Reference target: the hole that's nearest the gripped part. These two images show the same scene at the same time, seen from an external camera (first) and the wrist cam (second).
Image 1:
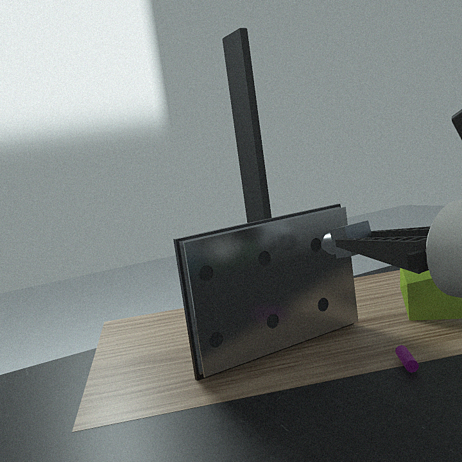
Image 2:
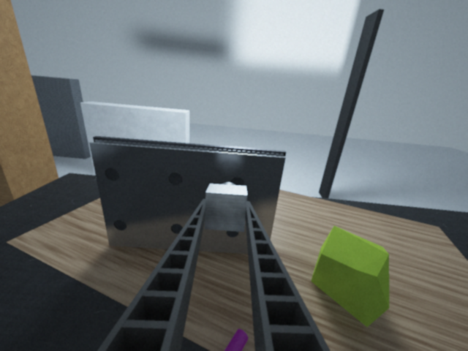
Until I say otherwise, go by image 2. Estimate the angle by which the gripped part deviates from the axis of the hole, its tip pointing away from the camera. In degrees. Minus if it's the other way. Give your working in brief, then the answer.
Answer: Tip at (228, 191)
50 mm back along its center line: (225, 210)
If it were straight, that would be at (227, 222)
The difference has a component of 11.1 px toward the camera
At about 1.13 px/mm, that's 11.1 / 1.13 = 9.8 mm
Its tail end leans asin(9.8 / 50) = 11° that way, so its tip points away from the camera
So: 11
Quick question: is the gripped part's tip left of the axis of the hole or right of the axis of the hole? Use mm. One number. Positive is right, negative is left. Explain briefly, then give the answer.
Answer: Tip at (228, 191), hole at (237, 183)
Gap along the axis ≈ 28.0 mm
Pushed straight in, it lands at (229, 179)
Its miss has a component of 8.2 px left
Scale that way ≈ 0.91 px/mm
Offset = 8.2 / 0.91 = 9.0 mm
So: -9.0
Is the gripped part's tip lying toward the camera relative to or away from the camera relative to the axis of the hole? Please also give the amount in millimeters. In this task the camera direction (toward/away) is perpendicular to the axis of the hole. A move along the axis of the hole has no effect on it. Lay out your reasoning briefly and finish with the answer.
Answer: Image 2: tip at (228, 191), hole at (237, 183)
Image 1: tip at (325, 244), hole at (316, 245)
Let g be the gap along the axis, d the offset away from image 2's camera, and s the offset to the right in image 2
s ≈ -9.0 mm
In image 2 it looks 7.1 mm out along the axis: 0.43 g + 0.9 d + 0.04 s = 7.1
In image 1 it looks 9.9 mm out along the axis: 0.64 g + 0.28 d + 0.72 s = 9.9
Solving: g = 27.8 mm, d = -5.0 mm
So: Toward, 5.0 mm
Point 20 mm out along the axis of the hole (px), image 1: (328, 246)
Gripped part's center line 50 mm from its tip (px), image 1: (357, 238)
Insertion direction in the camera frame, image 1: [-0.50, -0.05, 0.86]
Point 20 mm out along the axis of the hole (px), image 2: (237, 191)
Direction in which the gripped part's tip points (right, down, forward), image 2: [0.02, -0.21, 0.98]
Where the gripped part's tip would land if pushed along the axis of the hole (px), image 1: (308, 242)
